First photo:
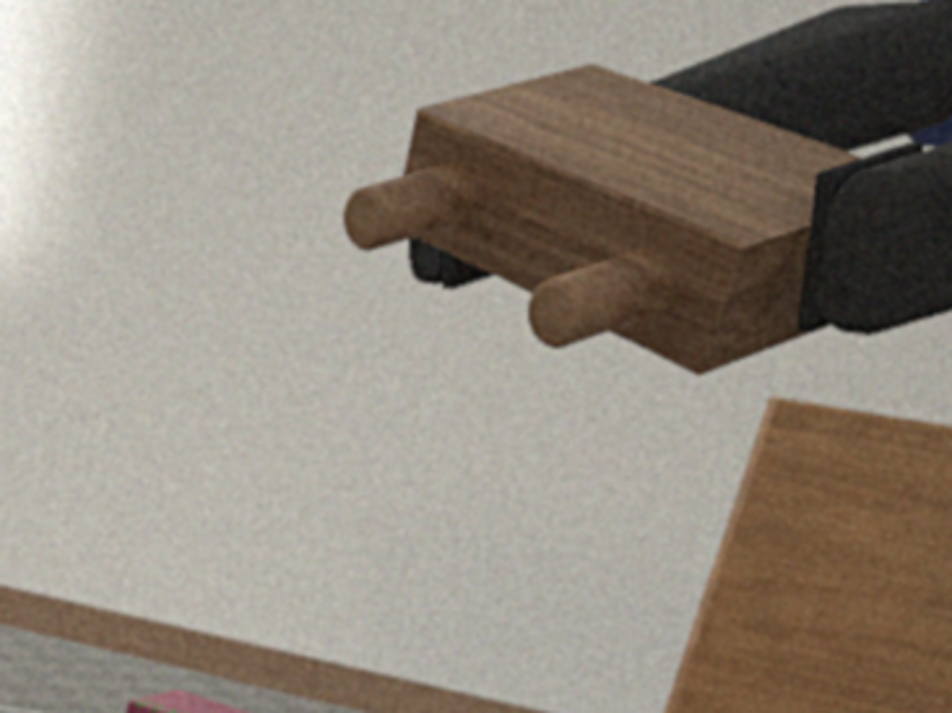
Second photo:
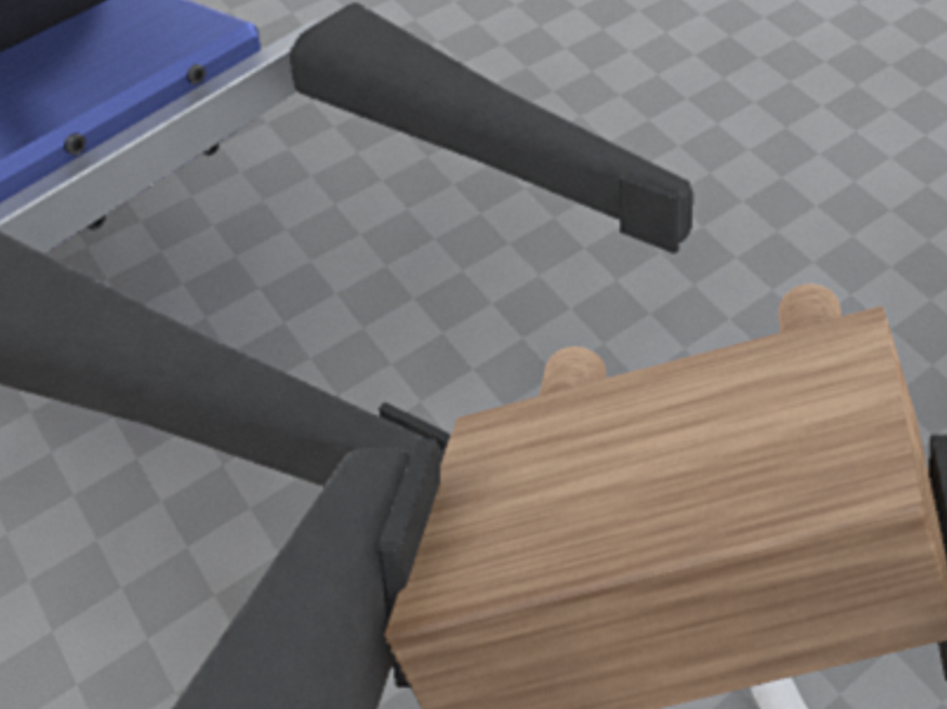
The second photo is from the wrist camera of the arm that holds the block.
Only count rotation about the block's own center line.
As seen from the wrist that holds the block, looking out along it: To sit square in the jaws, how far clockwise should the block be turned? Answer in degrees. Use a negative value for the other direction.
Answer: +16
